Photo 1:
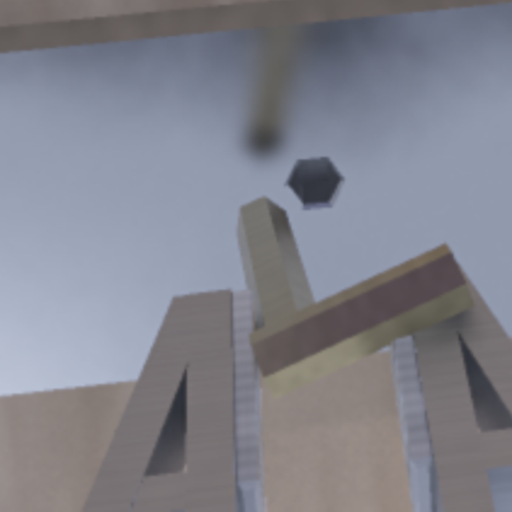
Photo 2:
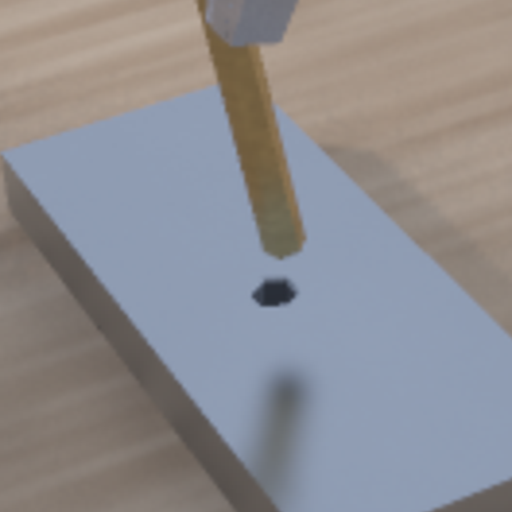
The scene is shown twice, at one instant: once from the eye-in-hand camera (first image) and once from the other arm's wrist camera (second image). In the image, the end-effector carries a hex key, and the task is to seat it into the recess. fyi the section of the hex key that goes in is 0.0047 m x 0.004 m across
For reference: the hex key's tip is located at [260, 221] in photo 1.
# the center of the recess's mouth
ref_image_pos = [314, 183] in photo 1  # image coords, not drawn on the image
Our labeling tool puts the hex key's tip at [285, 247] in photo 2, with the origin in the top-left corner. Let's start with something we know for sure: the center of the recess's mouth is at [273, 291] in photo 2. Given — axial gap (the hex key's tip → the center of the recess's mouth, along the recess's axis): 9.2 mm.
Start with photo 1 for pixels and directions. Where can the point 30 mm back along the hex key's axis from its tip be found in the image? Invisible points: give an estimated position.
[287, 328]
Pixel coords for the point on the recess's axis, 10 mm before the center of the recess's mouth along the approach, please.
[317, 228]
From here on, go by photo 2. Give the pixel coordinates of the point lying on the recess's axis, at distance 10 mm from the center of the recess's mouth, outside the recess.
[271, 215]
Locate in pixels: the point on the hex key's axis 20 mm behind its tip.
[242, 81]
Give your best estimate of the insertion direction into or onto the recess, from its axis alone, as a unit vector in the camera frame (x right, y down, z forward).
[0.05, 0.71, 0.70]
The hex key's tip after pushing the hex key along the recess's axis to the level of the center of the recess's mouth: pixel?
[287, 317]
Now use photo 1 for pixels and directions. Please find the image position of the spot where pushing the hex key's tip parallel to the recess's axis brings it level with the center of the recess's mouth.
[261, 180]
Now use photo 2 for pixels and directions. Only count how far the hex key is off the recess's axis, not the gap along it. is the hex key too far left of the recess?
no
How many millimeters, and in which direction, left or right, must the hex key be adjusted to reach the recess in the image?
1.4 mm, left
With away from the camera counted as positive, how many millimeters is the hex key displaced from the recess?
-4.7 mm
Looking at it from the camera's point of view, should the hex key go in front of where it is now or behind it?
behind
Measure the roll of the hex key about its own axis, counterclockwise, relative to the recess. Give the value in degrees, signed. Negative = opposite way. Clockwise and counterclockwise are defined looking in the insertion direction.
17
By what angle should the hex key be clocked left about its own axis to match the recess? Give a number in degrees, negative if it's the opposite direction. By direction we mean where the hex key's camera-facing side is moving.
17
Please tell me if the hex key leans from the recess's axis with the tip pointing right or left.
right
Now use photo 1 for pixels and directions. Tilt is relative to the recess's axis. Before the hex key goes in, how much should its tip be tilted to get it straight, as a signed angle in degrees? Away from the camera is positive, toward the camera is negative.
-10°
